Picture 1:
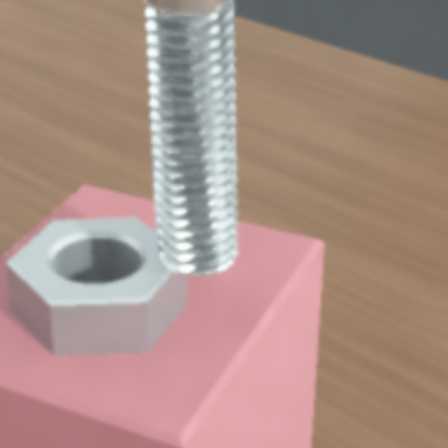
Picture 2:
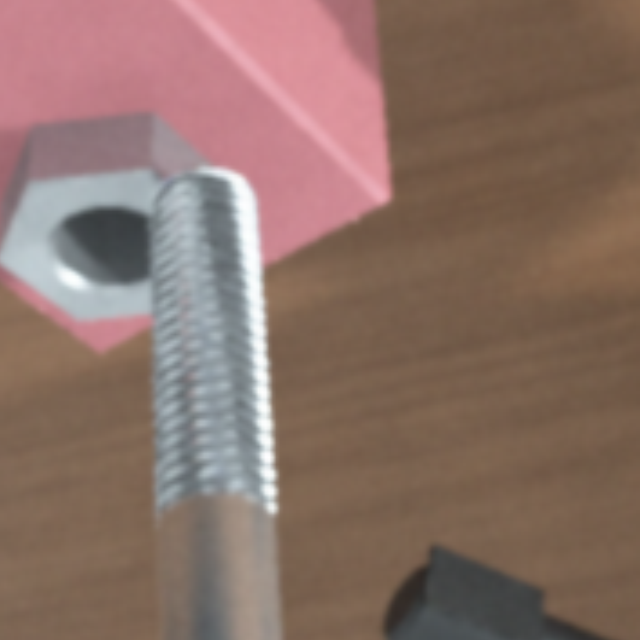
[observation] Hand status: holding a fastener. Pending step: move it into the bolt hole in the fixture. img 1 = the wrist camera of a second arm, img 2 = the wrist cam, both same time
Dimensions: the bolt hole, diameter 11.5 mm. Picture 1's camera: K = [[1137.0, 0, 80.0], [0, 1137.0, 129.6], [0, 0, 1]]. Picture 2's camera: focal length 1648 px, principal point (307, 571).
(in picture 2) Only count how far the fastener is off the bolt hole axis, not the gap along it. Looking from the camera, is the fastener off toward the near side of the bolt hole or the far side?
Near side

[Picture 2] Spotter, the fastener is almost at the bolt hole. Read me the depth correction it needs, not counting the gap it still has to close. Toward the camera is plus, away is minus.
-10.3 mm

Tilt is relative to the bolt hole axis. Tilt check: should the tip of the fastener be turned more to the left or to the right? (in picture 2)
right

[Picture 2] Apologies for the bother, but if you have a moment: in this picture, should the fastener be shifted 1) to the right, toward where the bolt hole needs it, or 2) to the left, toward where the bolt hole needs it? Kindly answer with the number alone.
2

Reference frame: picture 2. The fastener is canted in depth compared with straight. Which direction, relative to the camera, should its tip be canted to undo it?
Away from the camera
